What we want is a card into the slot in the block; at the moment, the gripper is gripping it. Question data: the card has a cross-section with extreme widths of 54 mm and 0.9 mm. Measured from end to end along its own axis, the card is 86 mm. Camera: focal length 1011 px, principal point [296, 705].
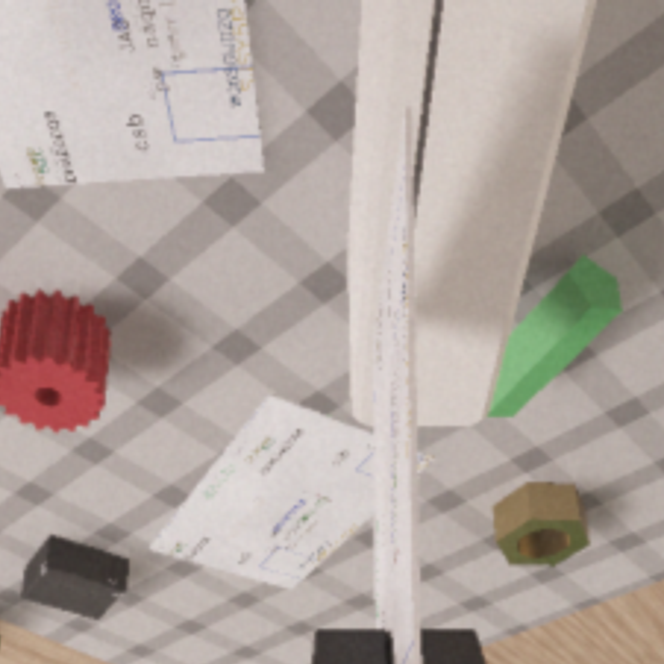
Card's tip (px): [389, 242]
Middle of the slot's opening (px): [421, 150]
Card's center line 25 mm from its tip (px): [391, 393]
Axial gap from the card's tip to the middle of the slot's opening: 11.3 mm
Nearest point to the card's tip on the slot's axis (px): [424, 203]
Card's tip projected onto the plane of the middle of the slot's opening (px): [386, 190]
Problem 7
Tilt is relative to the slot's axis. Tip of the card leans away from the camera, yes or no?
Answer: No
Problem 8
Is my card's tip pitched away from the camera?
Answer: No.
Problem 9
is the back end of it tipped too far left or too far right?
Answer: left
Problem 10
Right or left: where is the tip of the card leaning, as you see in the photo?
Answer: right
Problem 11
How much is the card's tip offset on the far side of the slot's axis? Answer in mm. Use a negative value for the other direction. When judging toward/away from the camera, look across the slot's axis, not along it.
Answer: 6.1
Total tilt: 13°
